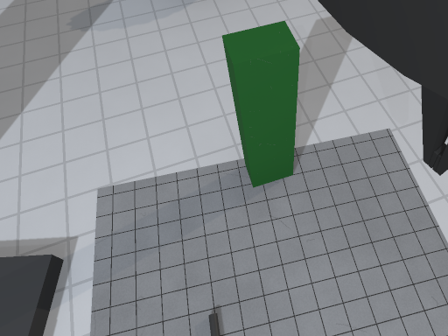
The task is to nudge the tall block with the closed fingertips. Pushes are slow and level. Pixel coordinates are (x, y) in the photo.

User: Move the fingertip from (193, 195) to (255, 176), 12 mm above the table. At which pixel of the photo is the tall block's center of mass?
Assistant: (265, 121)

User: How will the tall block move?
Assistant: It slides, and turns counterclockwise by about 10° (seen from above).
